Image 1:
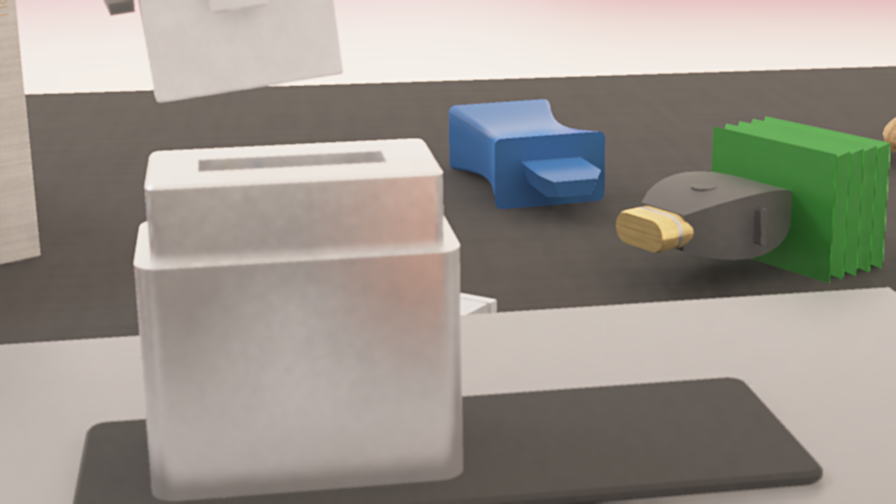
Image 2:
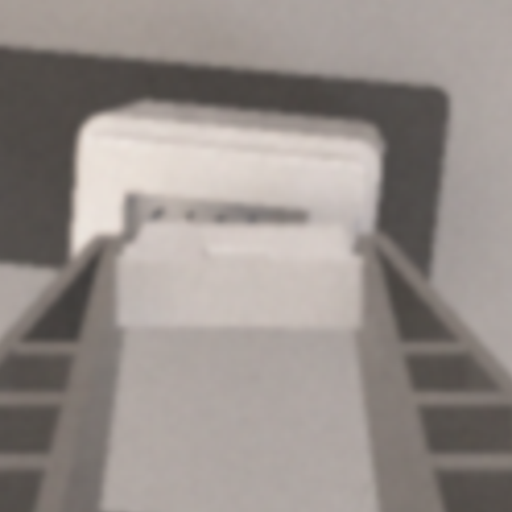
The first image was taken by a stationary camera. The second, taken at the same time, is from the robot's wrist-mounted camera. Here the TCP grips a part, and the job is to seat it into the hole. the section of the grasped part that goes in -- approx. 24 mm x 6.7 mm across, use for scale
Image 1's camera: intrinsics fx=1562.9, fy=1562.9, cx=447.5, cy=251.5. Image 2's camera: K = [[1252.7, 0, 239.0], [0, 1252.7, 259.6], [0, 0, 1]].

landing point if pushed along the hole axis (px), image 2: (251, 236)
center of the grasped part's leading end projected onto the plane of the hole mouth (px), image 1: (252, 161)
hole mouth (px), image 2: (213, 227)
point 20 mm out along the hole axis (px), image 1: (284, 8)
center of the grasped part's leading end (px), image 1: (248, 84)
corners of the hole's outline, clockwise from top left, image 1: (198, 159), (381, 150), (387, 162), (197, 172)
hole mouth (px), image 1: (291, 161)
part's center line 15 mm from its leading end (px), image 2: (240, 277)
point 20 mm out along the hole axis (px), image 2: (190, 255)
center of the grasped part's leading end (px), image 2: (242, 250)
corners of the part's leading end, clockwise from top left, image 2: (144, 223), (341, 224), (340, 278), (144, 277)
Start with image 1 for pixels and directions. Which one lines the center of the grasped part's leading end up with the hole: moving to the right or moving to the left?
right
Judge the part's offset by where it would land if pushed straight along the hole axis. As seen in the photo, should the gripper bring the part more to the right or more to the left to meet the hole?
It should bring it more to the right.
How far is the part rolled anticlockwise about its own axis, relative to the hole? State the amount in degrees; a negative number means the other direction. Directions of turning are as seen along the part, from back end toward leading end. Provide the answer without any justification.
5
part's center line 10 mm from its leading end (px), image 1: (236, 7)
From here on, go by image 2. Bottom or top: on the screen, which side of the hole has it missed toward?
bottom
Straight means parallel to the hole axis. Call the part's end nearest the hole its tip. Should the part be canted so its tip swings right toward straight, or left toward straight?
Right
